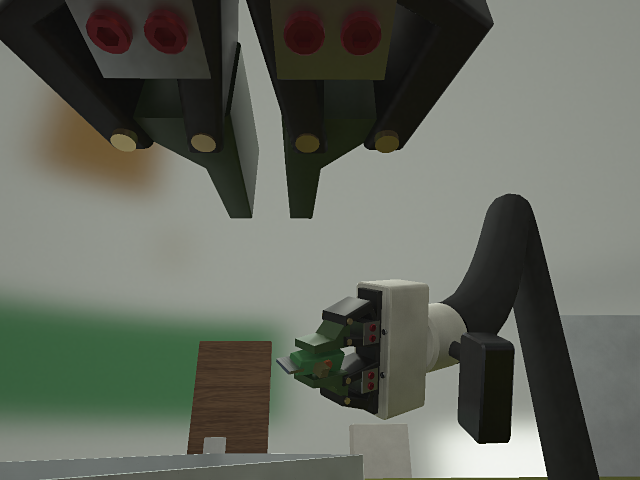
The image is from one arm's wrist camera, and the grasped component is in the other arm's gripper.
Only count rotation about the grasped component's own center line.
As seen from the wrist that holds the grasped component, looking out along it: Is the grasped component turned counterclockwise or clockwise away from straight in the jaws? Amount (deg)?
19 degrees counterclockwise
